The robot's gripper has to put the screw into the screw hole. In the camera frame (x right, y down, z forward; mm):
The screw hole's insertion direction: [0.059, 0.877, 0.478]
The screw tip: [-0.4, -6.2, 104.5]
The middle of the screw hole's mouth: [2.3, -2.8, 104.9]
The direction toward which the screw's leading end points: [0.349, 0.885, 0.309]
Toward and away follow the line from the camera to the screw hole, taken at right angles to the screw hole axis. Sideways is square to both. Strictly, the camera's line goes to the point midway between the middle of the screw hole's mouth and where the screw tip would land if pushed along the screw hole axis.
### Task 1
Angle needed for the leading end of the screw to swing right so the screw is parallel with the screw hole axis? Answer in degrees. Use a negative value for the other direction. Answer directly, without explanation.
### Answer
-17
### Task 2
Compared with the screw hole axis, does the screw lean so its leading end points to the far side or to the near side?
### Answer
near side
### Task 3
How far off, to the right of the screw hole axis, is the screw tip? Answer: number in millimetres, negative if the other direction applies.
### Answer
-2.5
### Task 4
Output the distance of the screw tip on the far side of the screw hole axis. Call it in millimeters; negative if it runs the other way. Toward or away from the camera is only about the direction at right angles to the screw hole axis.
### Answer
1.4
